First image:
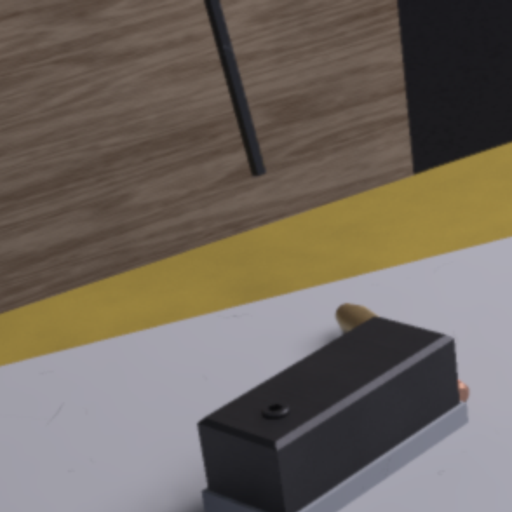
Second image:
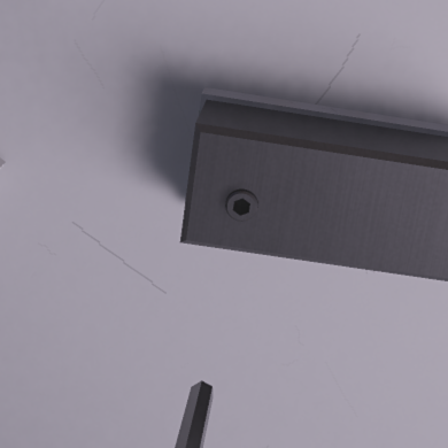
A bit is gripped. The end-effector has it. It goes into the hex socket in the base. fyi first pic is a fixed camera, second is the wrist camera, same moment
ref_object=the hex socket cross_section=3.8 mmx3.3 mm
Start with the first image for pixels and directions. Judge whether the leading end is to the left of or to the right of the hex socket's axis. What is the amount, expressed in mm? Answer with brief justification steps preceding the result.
Leading end at [259, 174], hex socket at [275, 407]
Gap along the axis ≈ 57.7 mm
Pushed straight in, it lands at [292, 413]
Its miss has a component of 16.7 px right
Scale that way ≈ 4.37 px/mm
Offset = 16.7 / 4.37 = 3.8 mm
Final answer: 3.8 mm right
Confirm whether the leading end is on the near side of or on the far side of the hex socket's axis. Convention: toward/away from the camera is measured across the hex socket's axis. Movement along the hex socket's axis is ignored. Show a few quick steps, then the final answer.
The first image: leading end at [259, 174], hex socket at [275, 407]
The second image: leading end at [202, 391], hex socket at [241, 207]
Let g be the gap along the axis, d the offset away from the first image's camera, and s the offset to the right in the first image
s ≈ 3.8 mm
In the first image it looks 49.4 mm out along the axis: 0.89 g + 0.46 d = 49.4
In the second image it looks 26.4 mm out along the axis: 0.37 g - 0.72 d + 0.59 s = 26.4
Solving: g = 57.6 mm, d = -4.0 mm
Final answer: near side
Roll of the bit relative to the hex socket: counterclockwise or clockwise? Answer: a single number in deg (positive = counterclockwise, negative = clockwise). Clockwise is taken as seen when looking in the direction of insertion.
+10
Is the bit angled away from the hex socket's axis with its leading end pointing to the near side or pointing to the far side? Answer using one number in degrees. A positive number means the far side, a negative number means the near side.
-9
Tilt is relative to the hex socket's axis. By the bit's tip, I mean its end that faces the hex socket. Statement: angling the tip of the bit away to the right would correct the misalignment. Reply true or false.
false
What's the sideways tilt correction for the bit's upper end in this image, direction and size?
Right, 7°
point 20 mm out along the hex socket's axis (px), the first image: [263, 329]
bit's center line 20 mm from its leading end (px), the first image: [234, 82]
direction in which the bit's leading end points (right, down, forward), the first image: [0.26, 0.90, 0.35]
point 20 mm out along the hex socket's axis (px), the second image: [232, 247]
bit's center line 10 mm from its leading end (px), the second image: [195, 420]
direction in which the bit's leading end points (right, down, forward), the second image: [-0.06, -0.08, 0.99]
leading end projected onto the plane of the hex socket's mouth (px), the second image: [237, 232]
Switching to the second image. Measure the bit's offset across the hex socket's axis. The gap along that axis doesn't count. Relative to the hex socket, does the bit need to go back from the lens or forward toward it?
Forward toward the lens, 5.5 mm.
